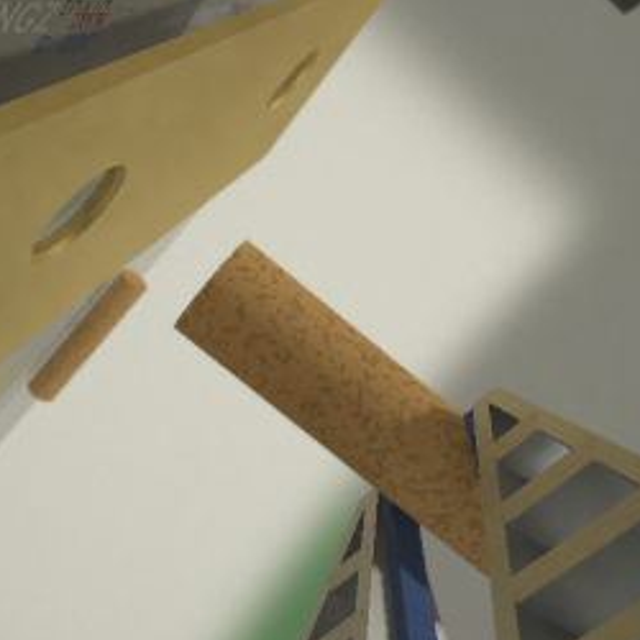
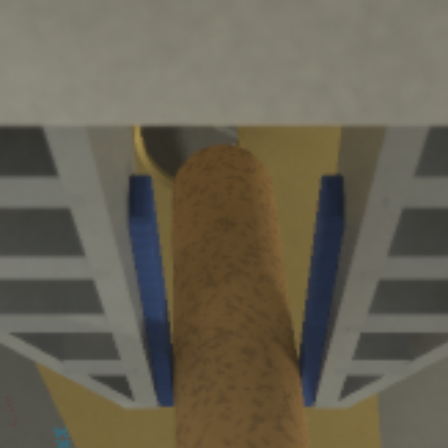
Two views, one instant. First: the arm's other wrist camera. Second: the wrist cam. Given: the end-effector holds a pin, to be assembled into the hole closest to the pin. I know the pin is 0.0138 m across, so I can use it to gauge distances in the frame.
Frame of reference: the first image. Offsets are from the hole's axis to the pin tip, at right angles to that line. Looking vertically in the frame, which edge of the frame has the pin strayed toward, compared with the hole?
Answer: The top edge
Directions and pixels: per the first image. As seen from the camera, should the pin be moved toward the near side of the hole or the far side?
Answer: far
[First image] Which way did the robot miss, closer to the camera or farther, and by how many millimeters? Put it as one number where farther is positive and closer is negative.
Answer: -2.4 mm
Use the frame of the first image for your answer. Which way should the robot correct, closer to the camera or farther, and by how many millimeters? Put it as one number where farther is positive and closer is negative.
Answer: +2.4 mm
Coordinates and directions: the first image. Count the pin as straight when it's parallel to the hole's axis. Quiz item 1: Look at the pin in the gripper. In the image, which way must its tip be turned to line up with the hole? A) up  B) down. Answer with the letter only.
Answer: A
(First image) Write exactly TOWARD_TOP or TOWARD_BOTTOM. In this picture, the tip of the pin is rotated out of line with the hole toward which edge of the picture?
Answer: TOWARD_BOTTOM
